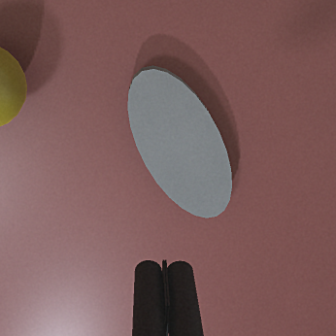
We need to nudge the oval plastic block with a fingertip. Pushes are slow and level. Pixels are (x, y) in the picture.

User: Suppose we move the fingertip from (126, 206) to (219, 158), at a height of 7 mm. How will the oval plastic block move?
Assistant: It slides, and turns counterclockwise by about 45° (seen from above).
